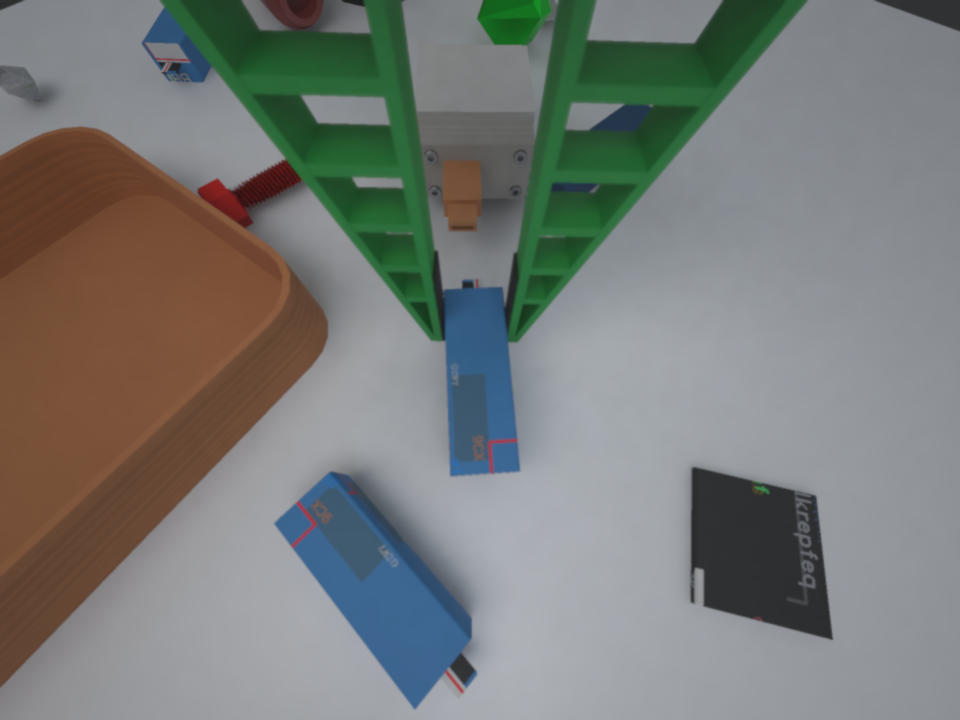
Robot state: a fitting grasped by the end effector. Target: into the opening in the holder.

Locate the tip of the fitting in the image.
[471, 280]
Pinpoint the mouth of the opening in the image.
[462, 227]
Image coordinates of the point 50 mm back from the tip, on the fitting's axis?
[480, 407]
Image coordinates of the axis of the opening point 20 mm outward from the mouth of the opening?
[463, 269]
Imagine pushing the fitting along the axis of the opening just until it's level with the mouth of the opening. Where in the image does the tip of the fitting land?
[471, 233]
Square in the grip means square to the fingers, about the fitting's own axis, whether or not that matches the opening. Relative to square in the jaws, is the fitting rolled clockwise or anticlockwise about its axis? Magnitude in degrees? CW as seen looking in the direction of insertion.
0°
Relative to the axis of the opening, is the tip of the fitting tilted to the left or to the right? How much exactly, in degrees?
left, 2°
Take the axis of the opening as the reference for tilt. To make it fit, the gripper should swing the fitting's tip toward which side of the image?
Right
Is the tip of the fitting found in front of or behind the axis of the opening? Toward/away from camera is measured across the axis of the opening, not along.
behind
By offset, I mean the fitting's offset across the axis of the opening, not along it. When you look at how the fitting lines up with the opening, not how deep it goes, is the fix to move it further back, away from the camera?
No
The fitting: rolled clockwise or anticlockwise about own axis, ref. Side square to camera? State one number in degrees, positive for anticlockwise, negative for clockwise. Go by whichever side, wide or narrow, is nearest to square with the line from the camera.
-2
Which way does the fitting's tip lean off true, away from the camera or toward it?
Toward
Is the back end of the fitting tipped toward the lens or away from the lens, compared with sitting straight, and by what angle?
Away from the lens, 3°
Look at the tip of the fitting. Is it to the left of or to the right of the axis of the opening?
right
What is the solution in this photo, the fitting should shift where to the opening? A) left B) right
A
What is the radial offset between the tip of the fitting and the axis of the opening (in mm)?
5 mm
